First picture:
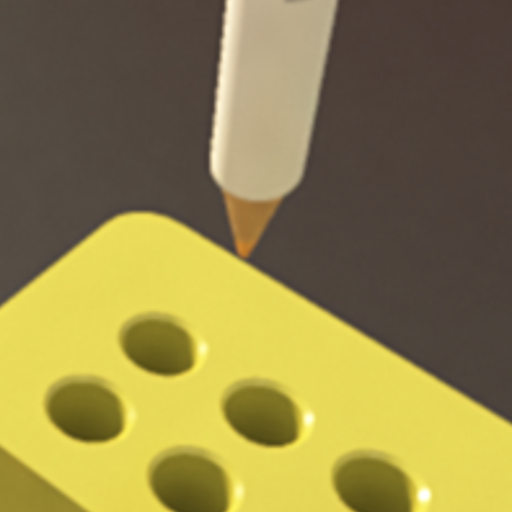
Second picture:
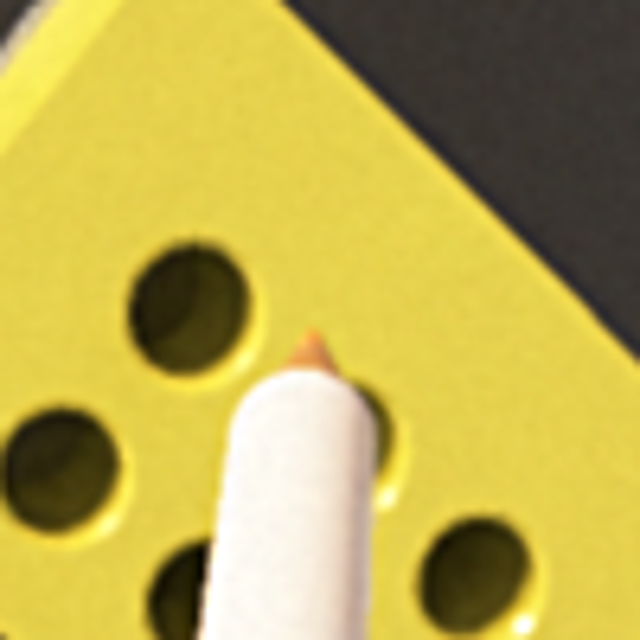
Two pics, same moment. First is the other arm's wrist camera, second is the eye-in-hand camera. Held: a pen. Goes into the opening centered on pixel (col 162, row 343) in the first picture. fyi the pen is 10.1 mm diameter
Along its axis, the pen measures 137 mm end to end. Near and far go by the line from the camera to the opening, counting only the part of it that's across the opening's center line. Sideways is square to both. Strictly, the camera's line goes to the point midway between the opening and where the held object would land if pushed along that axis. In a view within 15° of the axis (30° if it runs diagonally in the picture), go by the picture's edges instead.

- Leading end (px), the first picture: [243, 254]
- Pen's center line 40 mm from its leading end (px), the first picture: [271, 66]
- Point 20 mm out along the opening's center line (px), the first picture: [195, 241]
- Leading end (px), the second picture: [313, 335]
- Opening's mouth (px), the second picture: [193, 314]
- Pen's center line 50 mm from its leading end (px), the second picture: [287, 621]
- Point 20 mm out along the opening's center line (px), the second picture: [231, 336]
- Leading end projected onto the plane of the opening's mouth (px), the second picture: [272, 315]
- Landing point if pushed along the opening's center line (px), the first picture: [209, 347]
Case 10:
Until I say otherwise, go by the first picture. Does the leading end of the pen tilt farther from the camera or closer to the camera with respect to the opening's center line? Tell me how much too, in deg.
Farther, 17.9 degrees
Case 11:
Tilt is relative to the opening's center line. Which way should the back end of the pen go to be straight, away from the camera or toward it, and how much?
Away from the camera, 17.9 degrees.
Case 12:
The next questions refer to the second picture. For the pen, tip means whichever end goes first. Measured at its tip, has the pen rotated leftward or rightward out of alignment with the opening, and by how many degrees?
Rightward, 11.6°
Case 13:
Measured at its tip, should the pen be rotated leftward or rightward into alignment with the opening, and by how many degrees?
Leftward, 11.6°
